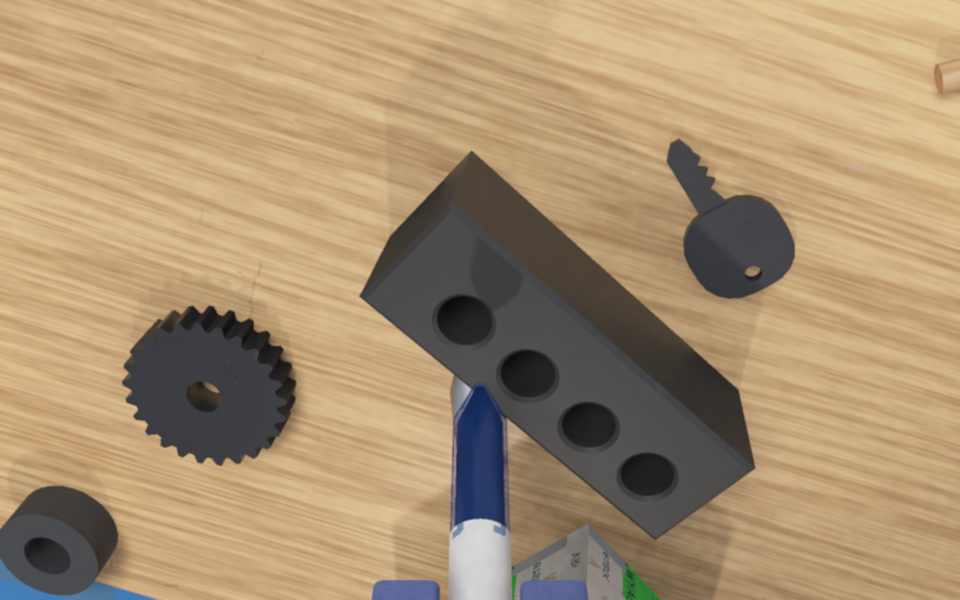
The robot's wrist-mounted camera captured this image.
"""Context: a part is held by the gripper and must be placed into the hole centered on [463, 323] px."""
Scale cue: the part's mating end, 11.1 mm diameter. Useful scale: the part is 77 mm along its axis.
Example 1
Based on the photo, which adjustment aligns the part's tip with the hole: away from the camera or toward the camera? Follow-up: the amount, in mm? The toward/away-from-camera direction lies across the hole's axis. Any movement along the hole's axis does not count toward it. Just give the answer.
toward, 7 mm

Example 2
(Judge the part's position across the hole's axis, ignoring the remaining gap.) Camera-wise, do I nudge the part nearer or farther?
nearer

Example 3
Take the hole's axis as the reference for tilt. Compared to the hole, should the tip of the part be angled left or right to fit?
Right.

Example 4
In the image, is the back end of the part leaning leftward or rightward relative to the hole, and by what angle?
Rightward, 10°

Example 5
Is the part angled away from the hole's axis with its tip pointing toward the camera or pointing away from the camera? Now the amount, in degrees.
toward, 13°

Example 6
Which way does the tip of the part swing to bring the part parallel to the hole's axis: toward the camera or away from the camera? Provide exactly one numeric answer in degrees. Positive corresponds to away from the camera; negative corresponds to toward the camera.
13
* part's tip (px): [479, 387]
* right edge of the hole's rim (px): [491, 329]
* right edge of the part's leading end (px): [486, 387]
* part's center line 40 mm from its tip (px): [479, 547]
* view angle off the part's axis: 47°
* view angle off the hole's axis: 30°
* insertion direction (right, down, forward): [0.12, -0.45, 0.88]
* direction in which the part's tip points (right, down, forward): [0.00, -0.67, 0.75]
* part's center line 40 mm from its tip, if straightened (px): [453, 507]
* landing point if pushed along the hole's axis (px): [486, 357]
